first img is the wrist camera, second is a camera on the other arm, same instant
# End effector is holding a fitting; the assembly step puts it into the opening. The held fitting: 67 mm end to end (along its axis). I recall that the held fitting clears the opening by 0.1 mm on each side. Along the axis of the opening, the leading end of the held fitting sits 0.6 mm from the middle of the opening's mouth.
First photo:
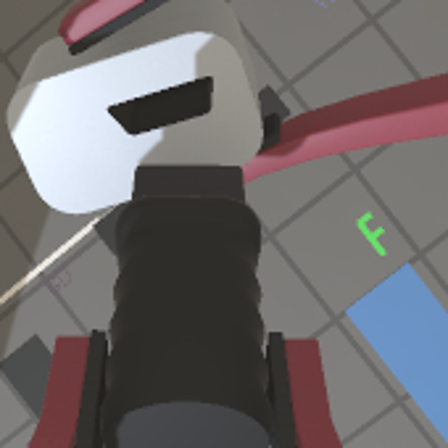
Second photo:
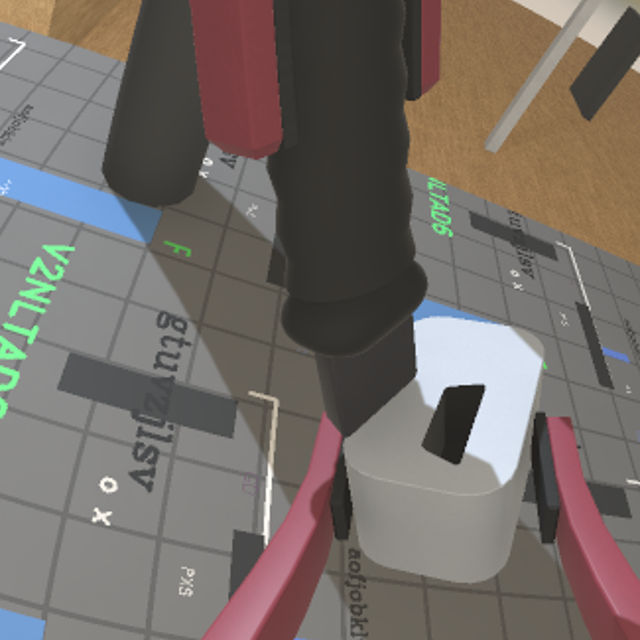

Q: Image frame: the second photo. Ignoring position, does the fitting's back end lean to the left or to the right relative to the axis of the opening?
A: Left

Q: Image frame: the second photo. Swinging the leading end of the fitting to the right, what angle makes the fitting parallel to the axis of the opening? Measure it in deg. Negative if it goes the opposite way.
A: -1.8

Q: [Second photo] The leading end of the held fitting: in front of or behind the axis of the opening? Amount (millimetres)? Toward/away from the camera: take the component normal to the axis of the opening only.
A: Behind, 5.4 mm

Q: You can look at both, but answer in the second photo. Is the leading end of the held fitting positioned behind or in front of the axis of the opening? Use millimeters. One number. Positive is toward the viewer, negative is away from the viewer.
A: -5.4

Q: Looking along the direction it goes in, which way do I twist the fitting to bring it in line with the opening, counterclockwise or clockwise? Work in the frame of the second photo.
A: Twist it 19.4° counterclockwise.
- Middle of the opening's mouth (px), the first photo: (164, 108)
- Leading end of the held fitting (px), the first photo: (188, 179)
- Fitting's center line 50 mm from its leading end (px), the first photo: (186, 355)
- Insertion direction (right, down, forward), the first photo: [-0.06, -0.50, 0.86]
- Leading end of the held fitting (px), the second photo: (369, 399)
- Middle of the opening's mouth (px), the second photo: (453, 419)
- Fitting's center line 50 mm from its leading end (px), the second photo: (337, 113)
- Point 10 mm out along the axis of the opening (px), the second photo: (453, 372)
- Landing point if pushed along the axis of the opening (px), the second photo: (369, 401)
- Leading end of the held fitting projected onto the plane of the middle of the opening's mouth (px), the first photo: (188, 178)
